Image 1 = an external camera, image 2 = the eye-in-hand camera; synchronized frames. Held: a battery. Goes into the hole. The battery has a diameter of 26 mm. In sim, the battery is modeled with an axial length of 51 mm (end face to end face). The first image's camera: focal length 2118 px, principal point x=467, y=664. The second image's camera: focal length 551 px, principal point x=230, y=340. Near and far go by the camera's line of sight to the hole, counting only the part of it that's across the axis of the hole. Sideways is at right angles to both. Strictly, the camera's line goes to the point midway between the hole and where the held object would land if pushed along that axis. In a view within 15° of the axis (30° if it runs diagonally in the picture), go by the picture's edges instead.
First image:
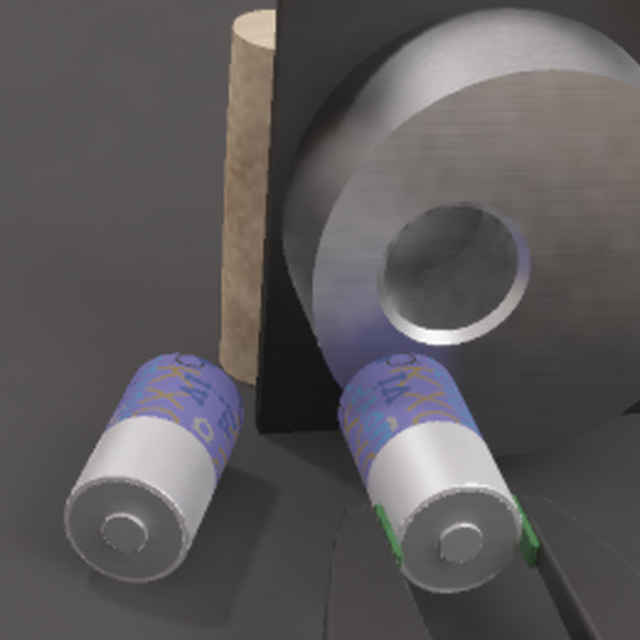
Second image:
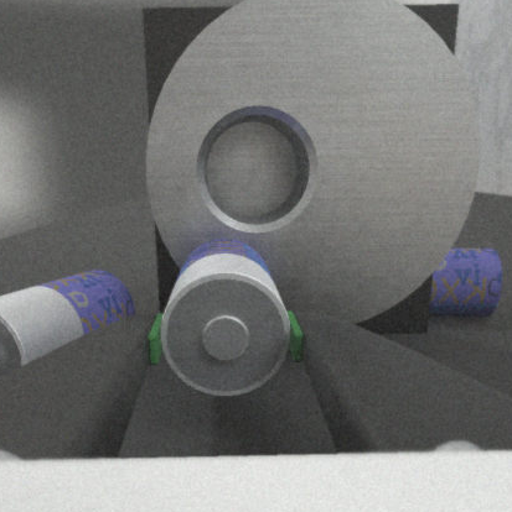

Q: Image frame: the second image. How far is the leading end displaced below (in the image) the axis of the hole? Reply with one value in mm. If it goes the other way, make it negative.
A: 30.8
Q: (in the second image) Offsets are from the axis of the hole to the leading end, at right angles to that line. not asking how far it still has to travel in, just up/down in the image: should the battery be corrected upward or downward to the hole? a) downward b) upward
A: b
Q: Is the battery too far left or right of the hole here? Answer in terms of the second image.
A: left
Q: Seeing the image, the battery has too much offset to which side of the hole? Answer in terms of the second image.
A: The left
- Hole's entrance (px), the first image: x=454, y=274
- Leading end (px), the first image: x=397, y=405
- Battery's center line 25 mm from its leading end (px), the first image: x=427, y=470
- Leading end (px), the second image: x=224, y=284
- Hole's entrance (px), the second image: x=257, y=171
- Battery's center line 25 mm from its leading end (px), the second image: x=225, y=306
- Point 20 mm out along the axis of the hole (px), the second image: x=262, y=172
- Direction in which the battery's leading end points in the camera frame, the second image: [-0.01, -0.30, 0.95]
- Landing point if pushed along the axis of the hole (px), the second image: x=224, y=284
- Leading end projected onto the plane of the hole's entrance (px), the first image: x=397, y=405
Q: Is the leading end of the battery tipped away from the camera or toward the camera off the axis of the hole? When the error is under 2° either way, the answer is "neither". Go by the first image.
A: neither
